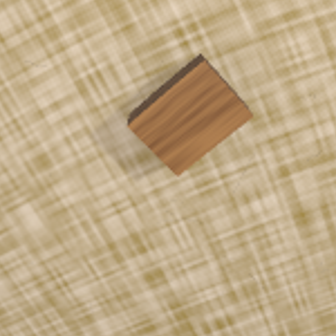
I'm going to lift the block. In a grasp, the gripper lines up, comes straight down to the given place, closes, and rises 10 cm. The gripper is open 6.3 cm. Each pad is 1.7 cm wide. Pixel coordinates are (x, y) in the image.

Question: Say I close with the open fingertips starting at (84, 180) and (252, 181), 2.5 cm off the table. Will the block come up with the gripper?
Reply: No
